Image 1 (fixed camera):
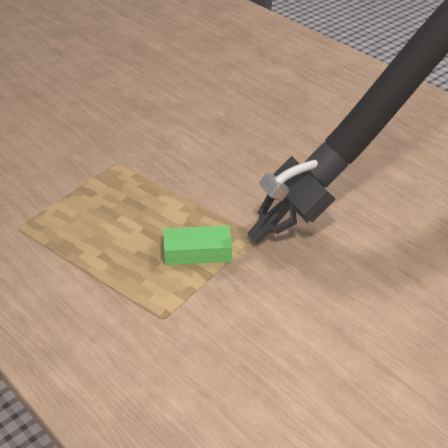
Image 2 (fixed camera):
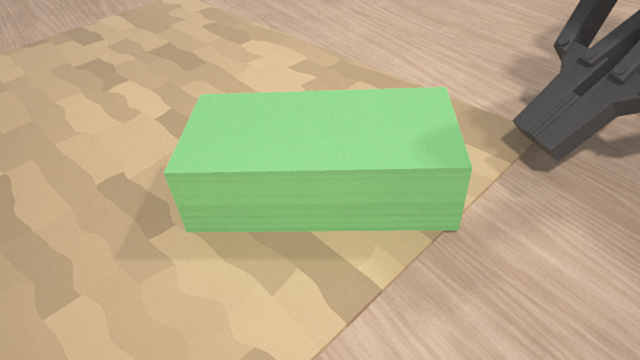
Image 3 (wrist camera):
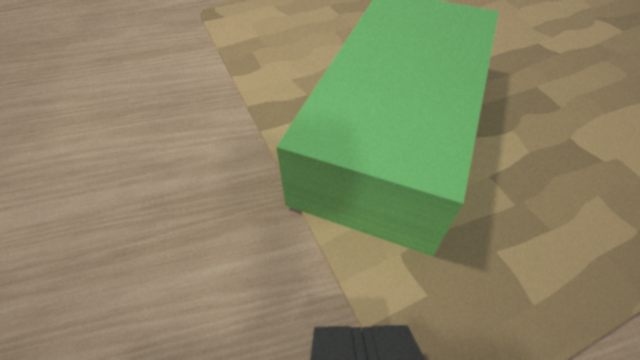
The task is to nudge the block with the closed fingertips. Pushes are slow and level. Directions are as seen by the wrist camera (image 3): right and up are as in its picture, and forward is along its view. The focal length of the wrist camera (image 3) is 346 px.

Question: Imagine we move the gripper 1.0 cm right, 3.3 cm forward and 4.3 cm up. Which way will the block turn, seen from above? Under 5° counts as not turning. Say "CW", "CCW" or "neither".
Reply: neither

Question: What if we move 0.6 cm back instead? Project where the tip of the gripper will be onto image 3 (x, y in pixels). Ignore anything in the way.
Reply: (363, 357)
